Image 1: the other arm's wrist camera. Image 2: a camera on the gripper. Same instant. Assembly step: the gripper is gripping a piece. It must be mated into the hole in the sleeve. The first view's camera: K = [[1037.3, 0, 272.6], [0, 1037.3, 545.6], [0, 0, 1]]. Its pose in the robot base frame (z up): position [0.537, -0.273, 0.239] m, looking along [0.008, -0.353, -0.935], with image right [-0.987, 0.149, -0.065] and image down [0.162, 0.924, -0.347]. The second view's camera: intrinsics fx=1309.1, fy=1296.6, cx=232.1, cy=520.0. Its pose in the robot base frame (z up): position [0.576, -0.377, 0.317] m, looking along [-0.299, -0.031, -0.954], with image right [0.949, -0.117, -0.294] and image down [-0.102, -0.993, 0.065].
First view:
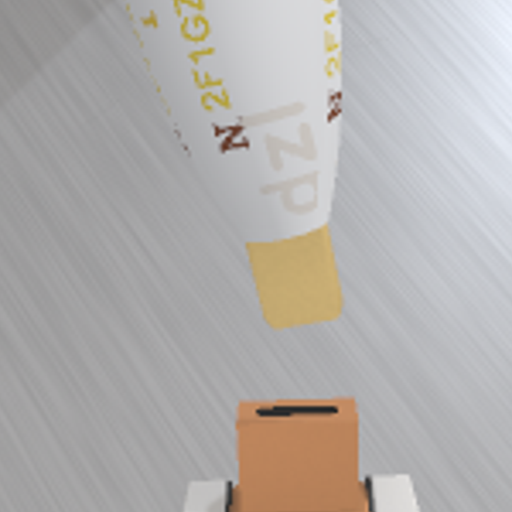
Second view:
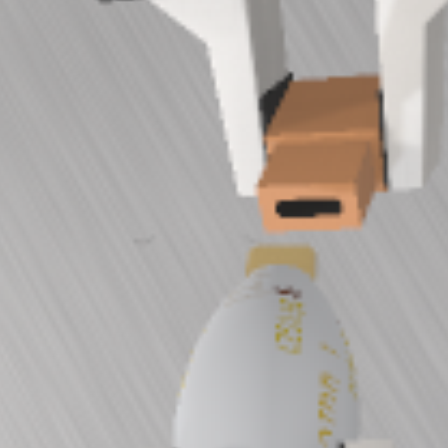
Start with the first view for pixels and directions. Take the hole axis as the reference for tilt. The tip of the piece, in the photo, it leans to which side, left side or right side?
right

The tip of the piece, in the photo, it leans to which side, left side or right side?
right

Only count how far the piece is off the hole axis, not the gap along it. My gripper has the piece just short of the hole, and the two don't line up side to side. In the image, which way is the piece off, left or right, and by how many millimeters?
Right, 1.4 mm

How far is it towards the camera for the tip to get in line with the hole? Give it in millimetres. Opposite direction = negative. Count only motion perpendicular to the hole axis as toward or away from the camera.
0.2

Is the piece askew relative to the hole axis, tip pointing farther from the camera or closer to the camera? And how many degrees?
farther, 3°

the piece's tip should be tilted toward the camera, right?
yes

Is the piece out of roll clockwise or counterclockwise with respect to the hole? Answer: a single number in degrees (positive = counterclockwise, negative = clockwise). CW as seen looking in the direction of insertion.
-8

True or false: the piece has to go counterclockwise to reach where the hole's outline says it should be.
True.
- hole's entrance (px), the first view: (297,410)
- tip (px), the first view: (306,321)
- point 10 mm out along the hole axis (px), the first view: (295,335)
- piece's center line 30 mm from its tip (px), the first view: (247,63)
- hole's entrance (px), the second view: (308,207)
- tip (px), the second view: (282,251)
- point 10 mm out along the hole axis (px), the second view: (294,243)
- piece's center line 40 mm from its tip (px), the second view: (268,409)
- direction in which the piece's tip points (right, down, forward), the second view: [0.07, -0.65, 0.75]
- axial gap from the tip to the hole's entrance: 11.7 mm
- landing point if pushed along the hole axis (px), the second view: (299,209)
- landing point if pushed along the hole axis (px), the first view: (307,409)

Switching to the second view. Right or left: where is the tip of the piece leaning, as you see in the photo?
left

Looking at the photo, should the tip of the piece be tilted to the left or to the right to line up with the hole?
To the right.
